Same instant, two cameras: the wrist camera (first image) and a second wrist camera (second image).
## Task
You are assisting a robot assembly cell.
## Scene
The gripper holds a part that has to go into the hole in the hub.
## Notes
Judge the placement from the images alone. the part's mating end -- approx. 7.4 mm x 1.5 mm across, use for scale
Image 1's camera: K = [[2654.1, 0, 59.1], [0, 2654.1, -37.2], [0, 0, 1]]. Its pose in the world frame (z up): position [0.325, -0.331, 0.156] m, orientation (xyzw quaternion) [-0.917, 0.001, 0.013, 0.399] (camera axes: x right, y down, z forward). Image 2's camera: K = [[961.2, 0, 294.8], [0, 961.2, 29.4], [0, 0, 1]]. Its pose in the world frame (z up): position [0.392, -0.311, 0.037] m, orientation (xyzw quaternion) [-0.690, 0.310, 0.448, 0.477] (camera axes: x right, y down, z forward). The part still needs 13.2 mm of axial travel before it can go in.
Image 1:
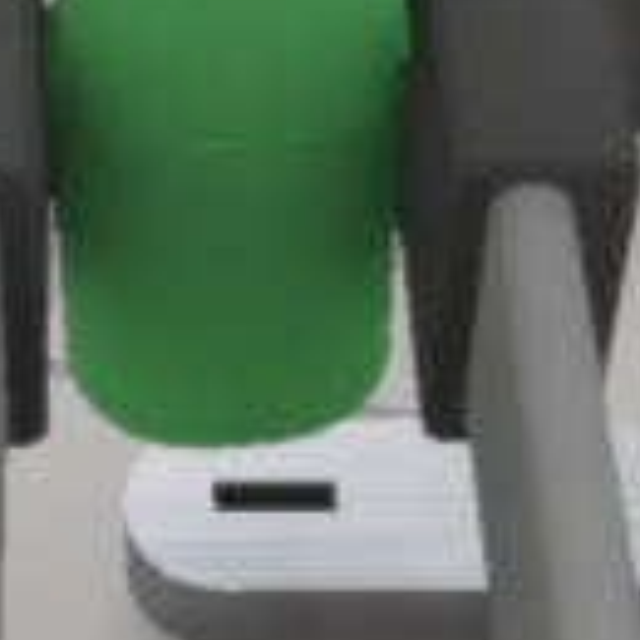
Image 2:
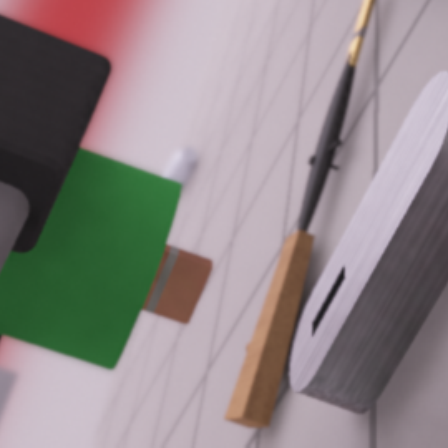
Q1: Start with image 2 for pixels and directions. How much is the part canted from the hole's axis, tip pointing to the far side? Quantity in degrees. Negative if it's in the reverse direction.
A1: -1
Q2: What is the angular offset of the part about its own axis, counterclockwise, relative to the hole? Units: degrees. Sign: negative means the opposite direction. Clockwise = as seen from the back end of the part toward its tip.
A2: 5
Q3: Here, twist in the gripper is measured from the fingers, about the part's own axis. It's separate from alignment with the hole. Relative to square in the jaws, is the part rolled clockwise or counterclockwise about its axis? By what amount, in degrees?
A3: counterclockwise, 5°
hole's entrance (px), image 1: [275, 496]
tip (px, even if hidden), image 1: [227, 395]
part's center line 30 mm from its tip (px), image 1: [224, 63]
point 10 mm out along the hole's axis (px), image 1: [280, 404]
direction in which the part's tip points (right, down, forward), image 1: [0.05, 0.73, 0.68]
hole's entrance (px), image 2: [328, 300]
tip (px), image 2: [201, 293]
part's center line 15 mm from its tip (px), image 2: [64, 246]
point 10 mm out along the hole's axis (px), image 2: [242, 268]
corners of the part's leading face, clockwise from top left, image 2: [214, 260], [213, 267], [188, 325], [189, 317]
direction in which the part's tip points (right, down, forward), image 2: [0.92, 0.36, 0.14]
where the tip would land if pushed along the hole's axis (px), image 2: [315, 335]
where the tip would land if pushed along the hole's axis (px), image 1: [224, 516]
